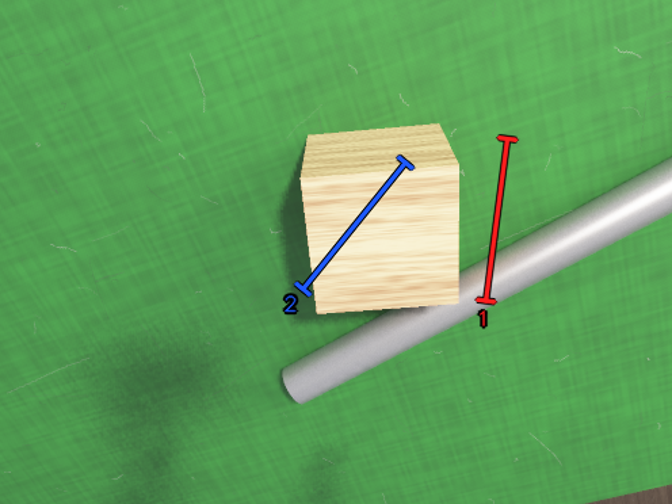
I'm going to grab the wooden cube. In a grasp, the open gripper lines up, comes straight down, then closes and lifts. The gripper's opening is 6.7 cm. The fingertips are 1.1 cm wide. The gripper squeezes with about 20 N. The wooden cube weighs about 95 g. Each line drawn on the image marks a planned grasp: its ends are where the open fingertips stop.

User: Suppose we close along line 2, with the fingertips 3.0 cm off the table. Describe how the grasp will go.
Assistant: A finger hits the wooden cube on the way in.
